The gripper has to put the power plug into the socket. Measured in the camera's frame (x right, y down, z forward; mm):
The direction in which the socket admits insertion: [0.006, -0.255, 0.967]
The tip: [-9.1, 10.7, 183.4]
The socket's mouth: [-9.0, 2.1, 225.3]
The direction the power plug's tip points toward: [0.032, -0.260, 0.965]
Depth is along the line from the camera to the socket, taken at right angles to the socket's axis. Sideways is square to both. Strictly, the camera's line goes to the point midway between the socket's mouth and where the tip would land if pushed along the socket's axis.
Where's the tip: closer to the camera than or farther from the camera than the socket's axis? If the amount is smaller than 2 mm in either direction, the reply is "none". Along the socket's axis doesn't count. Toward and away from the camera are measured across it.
Closer
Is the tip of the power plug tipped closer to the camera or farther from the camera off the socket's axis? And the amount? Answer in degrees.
Closer, 1 degree
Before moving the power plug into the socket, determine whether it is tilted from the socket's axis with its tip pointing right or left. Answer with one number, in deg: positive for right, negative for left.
1
